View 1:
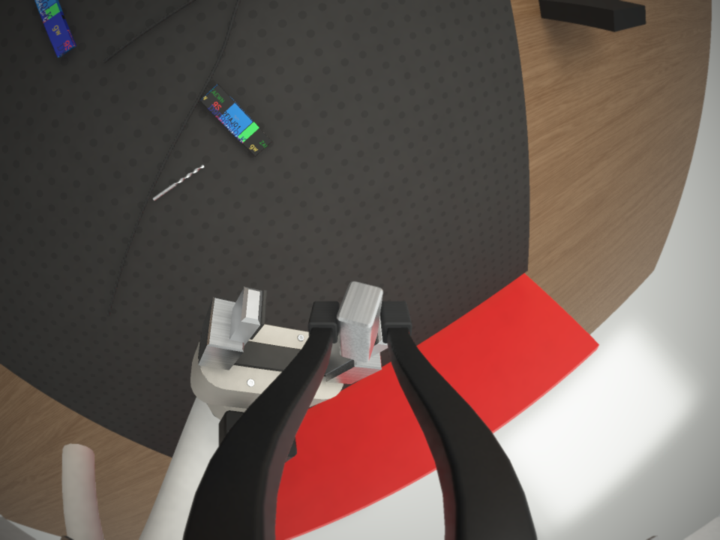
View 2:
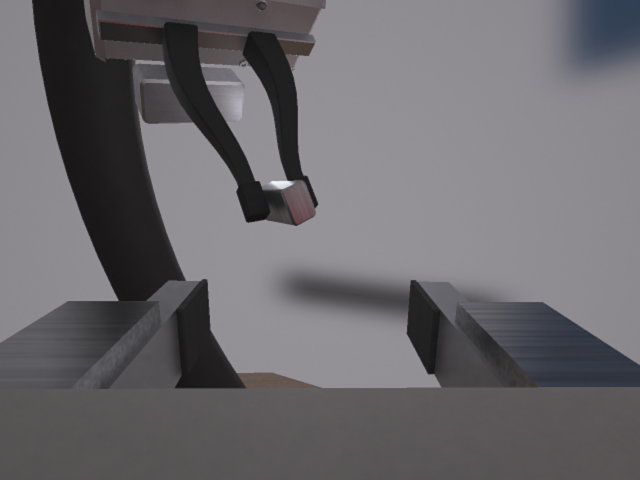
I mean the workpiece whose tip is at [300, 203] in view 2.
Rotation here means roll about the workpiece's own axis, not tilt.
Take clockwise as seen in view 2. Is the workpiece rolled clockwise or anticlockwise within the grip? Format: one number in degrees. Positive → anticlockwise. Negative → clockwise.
17
